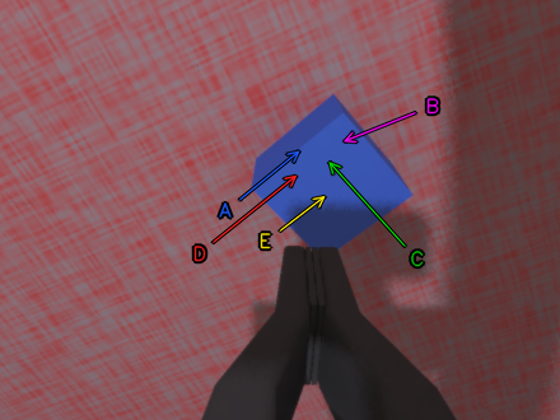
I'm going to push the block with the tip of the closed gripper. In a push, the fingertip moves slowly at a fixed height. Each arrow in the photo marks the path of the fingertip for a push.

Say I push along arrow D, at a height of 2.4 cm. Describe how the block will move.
It slides, and turns clockwise by about 25° (seen from above).
